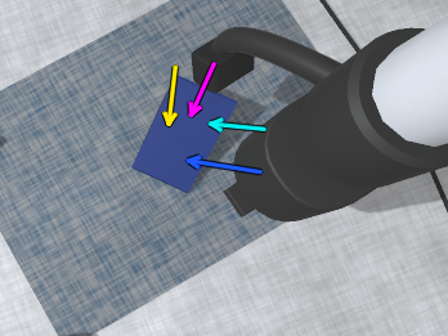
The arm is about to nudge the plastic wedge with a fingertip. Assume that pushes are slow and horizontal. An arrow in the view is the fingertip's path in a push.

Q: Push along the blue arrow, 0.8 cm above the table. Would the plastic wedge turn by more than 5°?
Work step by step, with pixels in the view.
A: The push goes from [260, 172] to [188, 160].
In the view, it goes mostly left.
The center of mass is at [185, 127].
The push's line passes below the center of mass.
Pushing left, below the center of mass, turns it clockwise.
Answer: Yes
